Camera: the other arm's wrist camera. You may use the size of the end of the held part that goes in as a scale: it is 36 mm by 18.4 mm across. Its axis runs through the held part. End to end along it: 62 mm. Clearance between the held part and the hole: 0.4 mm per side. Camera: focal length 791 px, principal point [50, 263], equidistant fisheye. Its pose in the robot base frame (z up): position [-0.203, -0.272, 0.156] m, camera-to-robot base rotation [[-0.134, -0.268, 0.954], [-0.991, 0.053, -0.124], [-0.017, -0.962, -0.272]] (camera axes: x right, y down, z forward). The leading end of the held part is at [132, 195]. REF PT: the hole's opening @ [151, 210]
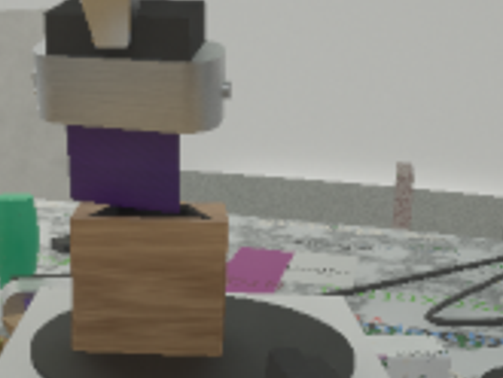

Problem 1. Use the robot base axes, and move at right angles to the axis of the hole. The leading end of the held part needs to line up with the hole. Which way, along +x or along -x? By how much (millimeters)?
Can't tell exactly from this view: probably between 4.0 mm -x and 9.0 mm +x. I'd look again from closer, or from another side.
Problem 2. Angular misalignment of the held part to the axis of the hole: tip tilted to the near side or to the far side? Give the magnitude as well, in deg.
15.2° to the far side
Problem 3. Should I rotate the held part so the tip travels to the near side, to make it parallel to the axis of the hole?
yes
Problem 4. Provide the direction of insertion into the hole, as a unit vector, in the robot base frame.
[0.00, 0.00, -1.00]
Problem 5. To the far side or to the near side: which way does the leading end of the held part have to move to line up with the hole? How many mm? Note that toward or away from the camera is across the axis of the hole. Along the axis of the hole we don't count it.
Hard to tell from this view: probably between 15.0 mm to the near side and 5.0 mm to the far side. A closer look or another angle would help.
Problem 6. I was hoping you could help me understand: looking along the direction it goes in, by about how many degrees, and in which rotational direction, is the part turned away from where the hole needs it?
12.7° clockwise
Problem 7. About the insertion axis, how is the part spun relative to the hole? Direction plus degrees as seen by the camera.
CW 12.7°
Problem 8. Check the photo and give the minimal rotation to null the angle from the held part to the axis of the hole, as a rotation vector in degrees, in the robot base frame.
[5, 14, 0]
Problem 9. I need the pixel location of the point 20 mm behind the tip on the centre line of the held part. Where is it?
[131, 137]
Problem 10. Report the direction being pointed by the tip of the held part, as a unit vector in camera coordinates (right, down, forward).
[0.07, 0.86, 0.51]
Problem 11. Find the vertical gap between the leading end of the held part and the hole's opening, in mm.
4.8
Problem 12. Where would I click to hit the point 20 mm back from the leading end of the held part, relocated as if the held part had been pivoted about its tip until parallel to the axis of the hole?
[132, 133]
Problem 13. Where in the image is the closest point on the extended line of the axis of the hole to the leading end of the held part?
[151, 195]
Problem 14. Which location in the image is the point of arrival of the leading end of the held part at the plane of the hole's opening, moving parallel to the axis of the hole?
[132, 209]
